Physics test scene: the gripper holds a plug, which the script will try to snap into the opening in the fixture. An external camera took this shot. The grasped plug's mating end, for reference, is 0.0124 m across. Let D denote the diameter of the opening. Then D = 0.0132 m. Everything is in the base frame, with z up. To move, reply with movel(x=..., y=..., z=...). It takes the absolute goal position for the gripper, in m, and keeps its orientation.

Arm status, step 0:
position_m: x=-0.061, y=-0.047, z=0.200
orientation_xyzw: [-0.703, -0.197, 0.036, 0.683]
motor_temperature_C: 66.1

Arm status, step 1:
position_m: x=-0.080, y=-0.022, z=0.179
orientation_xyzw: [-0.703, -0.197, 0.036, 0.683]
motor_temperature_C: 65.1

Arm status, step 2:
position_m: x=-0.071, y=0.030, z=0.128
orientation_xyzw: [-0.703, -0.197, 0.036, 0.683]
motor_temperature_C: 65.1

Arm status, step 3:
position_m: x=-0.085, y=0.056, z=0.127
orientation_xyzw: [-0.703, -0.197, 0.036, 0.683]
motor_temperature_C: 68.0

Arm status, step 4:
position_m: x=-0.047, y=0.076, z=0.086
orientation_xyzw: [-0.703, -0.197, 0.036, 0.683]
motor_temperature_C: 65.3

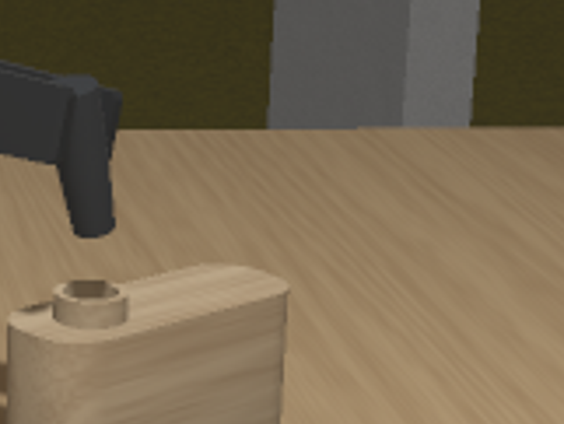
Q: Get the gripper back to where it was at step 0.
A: movel(x=-0.061, y=-0.047, z=0.200)
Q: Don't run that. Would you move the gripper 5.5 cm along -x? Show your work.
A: Now at x=-0.047, y=0.076, z=0.086
Move by x=-0.055, y=0.000, z=0.000
x: -0.047 - 0.055 = -0.102
y: 0.076 + 0.000 = 0.076
z: 0.086 + 0.000 = 0.086
Answer: movel(x=-0.102, y=0.076, z=0.086)
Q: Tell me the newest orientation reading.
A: [-0.703, -0.197, 0.036, 0.683]
